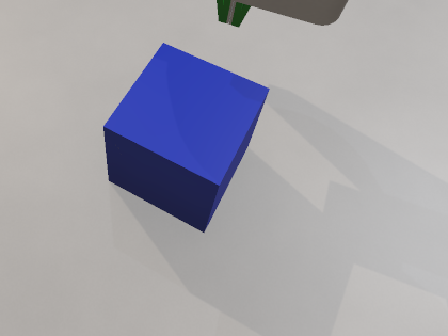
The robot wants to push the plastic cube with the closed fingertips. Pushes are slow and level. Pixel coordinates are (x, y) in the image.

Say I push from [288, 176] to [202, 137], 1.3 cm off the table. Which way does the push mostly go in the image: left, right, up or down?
left

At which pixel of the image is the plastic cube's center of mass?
[183, 137]

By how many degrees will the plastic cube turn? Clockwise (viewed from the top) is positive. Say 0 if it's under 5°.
-21
